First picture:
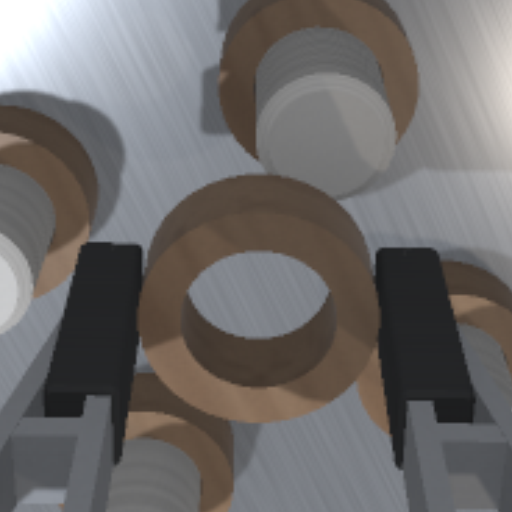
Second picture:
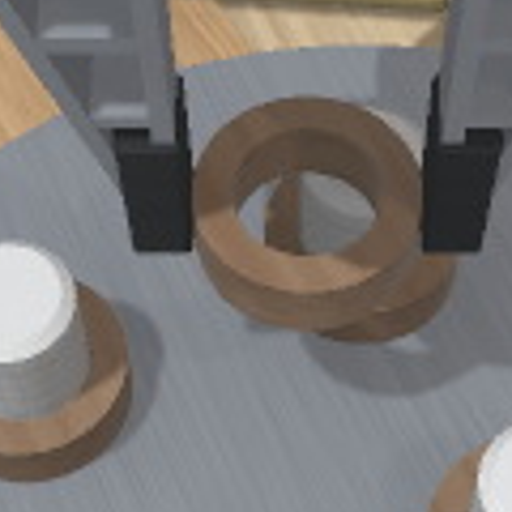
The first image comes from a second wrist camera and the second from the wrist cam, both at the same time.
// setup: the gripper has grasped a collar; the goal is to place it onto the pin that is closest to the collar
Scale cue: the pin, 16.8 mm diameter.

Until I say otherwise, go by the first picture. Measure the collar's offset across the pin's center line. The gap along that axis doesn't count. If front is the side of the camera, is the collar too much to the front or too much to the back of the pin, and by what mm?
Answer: Too much to the back, 14.0 mm.
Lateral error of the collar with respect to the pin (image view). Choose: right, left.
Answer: Left
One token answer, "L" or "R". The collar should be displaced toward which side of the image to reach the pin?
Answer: R
